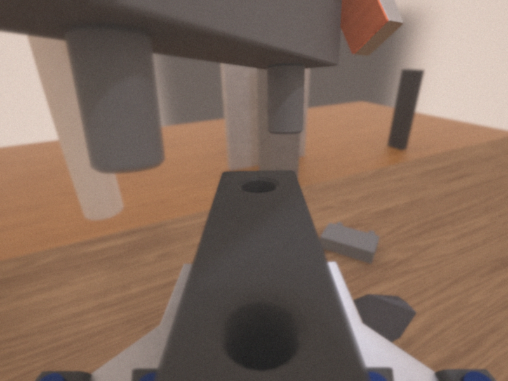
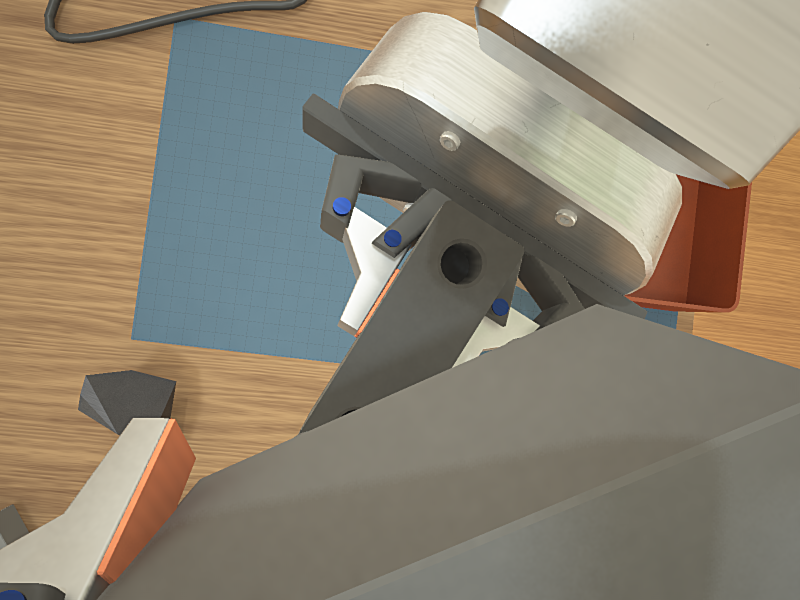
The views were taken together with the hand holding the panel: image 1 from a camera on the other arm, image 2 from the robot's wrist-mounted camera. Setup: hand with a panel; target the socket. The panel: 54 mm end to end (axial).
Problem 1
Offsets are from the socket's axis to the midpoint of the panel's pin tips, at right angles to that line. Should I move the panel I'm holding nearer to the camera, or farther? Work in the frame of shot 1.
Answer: I should move it nearer.

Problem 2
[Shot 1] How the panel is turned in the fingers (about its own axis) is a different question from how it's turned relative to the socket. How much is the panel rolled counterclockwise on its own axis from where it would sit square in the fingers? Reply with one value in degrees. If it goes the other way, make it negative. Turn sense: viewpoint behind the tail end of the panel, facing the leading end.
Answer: +25

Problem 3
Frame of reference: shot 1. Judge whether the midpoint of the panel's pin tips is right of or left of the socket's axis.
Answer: left

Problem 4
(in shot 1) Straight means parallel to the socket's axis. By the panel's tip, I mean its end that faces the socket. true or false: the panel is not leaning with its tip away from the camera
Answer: true

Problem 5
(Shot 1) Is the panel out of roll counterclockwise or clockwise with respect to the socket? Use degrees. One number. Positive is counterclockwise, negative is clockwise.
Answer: -33

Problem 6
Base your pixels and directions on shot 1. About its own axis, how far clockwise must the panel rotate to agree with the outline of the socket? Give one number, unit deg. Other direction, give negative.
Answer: -33
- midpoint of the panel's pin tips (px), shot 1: (232, 144)
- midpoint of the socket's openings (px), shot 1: (259, 228)
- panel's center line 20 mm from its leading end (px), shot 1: (226, 27)
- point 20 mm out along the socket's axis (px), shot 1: (257, 120)
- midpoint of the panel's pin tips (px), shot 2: (414, 406)
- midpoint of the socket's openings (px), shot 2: (409, 347)
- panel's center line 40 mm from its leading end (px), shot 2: (424, 551)
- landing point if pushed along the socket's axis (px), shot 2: (409, 389)
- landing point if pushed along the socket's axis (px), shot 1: (235, 209)

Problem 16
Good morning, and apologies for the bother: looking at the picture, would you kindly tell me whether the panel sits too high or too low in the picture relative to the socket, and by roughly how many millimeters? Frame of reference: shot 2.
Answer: Too low, by 9.2 mm
